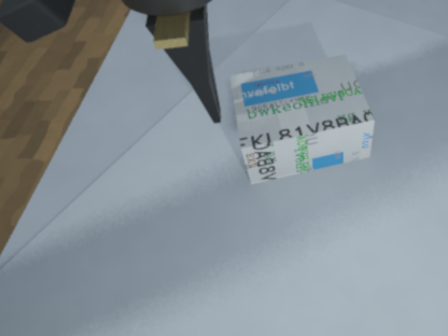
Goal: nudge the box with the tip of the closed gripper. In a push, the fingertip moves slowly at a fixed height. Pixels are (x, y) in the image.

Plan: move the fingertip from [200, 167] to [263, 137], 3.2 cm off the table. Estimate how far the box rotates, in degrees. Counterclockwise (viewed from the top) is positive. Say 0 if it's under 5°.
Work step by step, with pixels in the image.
In the image, it goes mostly right.
The center of mass is at [300, 116].
The push's line passes through the center of mass.
Pushing right, through the center of mass, slides it with almost no turn.
Answer: 0
